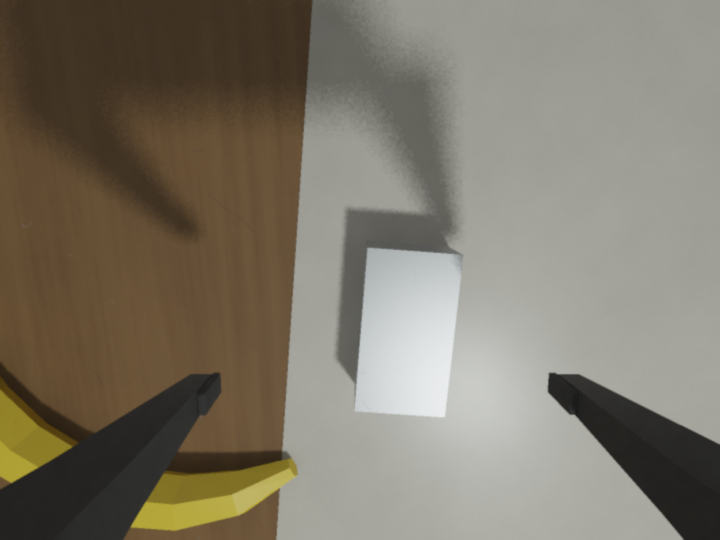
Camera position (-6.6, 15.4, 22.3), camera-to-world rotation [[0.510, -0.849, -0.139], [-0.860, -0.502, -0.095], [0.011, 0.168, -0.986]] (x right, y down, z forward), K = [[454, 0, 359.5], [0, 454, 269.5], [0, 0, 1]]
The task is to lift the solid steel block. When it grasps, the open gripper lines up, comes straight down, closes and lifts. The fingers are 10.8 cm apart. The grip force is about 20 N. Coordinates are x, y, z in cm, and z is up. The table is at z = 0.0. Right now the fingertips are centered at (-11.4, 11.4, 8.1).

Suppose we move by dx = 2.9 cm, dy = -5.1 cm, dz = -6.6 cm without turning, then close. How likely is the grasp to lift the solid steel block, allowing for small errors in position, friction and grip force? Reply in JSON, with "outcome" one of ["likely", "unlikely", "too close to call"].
{"outcome": "unlikely"}

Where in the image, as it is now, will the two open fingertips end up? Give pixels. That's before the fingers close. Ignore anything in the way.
(385, 325) and (611, 325)
